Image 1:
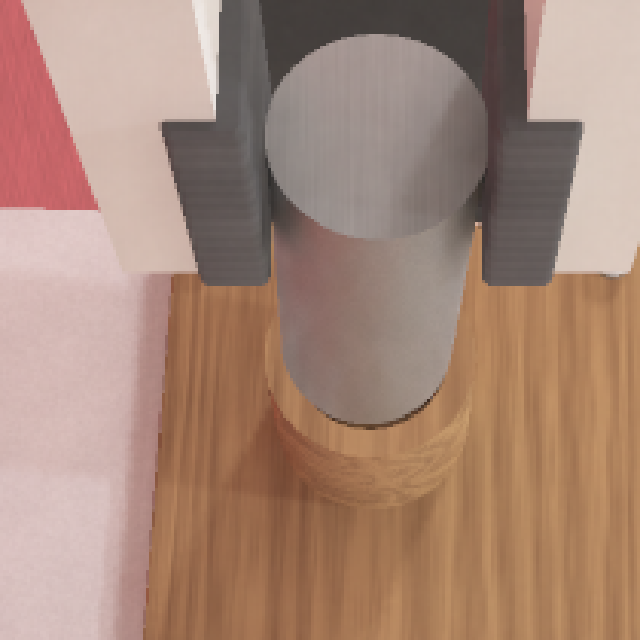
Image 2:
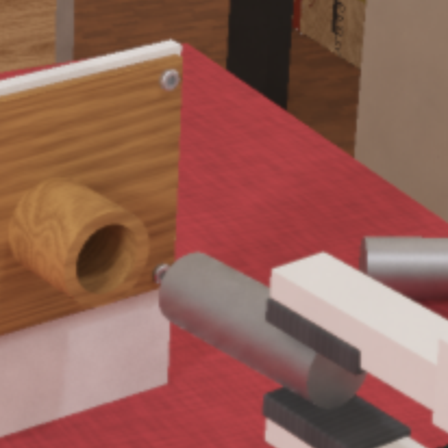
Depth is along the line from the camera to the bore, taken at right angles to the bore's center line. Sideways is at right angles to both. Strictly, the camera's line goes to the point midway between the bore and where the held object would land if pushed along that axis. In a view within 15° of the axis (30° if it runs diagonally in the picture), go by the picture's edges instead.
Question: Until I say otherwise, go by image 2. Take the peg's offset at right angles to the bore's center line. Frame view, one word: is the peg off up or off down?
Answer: up
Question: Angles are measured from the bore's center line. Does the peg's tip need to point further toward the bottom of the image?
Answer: No
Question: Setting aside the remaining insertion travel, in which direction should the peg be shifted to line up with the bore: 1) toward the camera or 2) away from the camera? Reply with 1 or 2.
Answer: 1
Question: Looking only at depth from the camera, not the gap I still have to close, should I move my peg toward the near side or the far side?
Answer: Toward the near side.
